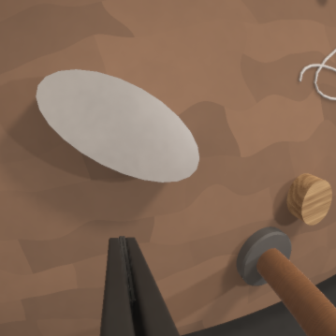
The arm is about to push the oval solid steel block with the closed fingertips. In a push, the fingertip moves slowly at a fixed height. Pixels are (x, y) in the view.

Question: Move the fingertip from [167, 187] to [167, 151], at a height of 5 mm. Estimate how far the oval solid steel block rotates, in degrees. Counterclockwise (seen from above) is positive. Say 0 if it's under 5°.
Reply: 12
